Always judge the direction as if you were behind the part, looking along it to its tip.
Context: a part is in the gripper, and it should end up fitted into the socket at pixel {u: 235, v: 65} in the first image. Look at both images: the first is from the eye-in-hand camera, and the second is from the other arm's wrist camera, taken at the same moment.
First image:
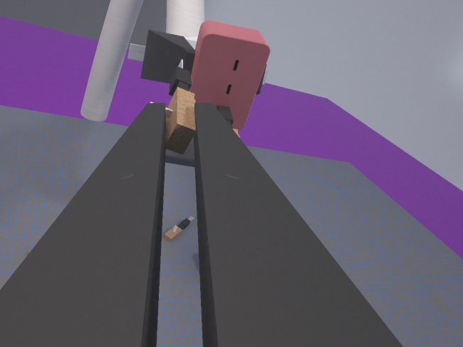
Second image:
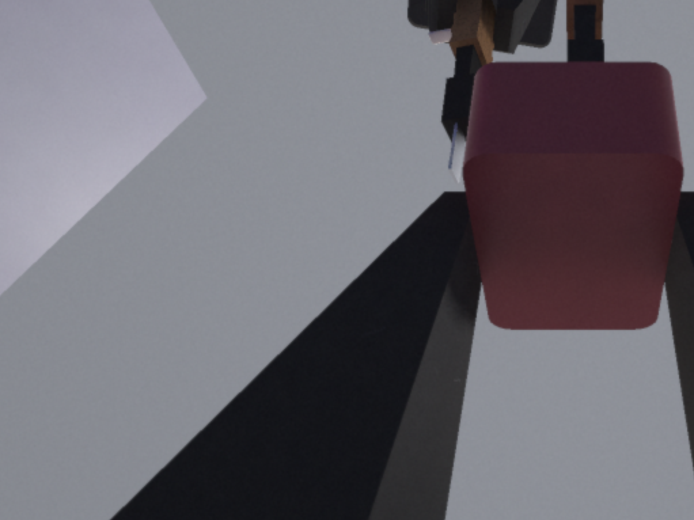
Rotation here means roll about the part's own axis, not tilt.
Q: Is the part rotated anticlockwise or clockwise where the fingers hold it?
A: Clockwise
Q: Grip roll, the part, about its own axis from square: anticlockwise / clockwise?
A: Clockwise
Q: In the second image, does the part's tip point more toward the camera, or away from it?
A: Toward
